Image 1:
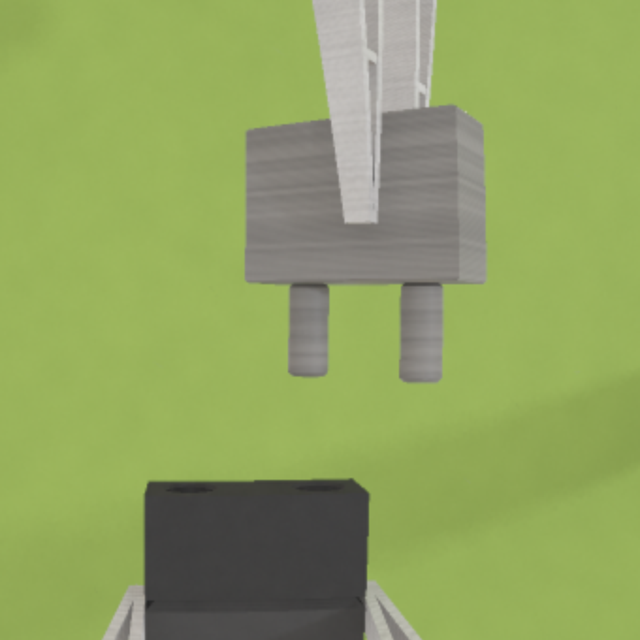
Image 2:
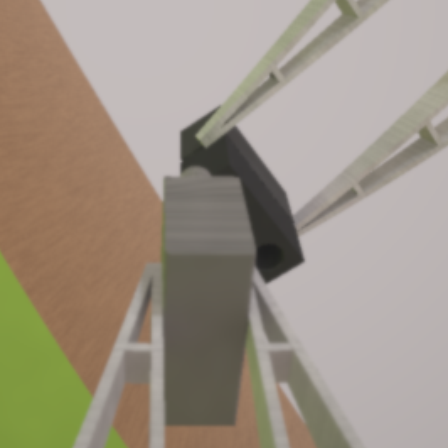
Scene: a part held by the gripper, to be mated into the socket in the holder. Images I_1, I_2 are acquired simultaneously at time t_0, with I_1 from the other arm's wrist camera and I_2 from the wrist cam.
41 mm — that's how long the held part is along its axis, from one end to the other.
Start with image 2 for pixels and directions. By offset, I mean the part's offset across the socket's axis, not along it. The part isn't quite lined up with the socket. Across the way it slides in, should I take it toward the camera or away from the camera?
away

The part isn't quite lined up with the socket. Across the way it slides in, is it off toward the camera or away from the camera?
toward

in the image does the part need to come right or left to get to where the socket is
right

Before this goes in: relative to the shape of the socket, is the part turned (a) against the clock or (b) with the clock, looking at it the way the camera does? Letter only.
b

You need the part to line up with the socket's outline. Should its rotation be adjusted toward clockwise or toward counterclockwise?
It should be adjusted toward counterclockwise.

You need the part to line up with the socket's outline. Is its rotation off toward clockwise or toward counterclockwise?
It's off toward clockwise.

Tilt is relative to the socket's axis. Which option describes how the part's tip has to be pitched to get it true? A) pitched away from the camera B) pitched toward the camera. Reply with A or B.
B

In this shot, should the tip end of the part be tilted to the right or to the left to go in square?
It should be tilted to the right.

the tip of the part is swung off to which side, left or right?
left
